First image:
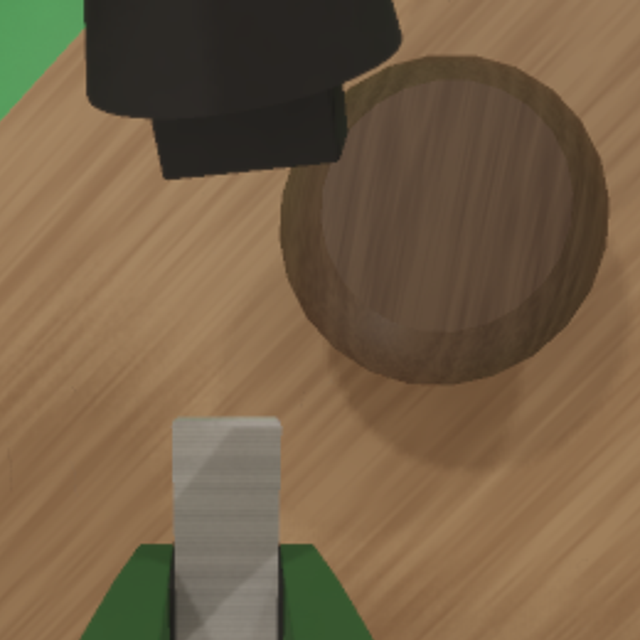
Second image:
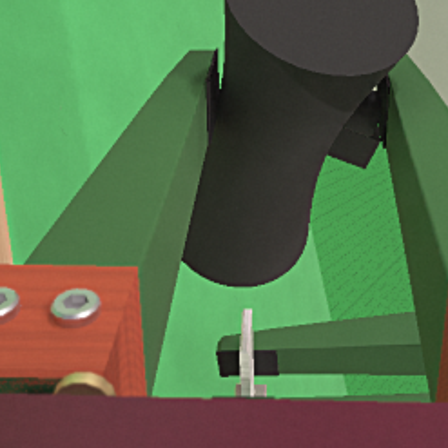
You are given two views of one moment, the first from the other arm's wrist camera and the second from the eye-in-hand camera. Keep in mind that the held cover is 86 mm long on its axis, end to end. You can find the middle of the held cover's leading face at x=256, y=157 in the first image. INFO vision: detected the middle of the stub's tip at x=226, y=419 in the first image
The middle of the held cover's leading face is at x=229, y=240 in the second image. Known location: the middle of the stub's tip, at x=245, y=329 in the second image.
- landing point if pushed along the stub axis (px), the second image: x=233, y=318

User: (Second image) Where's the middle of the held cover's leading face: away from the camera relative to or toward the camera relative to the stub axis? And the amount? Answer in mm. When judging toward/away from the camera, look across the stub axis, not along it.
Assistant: away, 4.0 mm

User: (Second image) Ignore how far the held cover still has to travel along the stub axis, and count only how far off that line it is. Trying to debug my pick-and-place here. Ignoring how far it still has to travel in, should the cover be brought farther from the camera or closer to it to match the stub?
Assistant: Closer
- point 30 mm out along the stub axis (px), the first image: x=226, y=179
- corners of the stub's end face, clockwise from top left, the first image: x=176, y=417, x=276, y=417, x=276, y=420, x=176, y=420
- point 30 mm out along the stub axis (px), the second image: x=242, y=258

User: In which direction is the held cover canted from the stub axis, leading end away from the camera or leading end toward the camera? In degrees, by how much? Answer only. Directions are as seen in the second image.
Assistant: away, 11.6 deg

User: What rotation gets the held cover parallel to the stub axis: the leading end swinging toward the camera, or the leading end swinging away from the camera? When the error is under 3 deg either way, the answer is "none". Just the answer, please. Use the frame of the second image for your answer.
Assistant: toward

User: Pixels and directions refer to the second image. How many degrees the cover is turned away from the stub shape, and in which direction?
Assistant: 12.0° clockwise

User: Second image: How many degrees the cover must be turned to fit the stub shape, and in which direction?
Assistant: 12.0° counterclockwise

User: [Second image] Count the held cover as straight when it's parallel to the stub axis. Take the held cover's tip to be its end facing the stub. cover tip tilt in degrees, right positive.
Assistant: -12.8

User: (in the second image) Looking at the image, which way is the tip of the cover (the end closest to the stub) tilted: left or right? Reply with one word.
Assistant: left
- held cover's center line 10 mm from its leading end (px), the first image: x=243, y=71

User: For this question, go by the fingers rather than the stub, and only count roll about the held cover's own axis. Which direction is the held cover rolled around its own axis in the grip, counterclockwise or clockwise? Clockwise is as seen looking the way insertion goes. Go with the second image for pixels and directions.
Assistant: clockwise
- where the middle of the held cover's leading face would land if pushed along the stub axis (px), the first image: x=253, y=411
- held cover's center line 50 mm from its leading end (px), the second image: x=275, y=120

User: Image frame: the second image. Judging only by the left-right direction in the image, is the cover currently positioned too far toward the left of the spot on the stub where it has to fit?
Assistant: Yes

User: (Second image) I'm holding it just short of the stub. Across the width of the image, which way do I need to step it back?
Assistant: To the right.
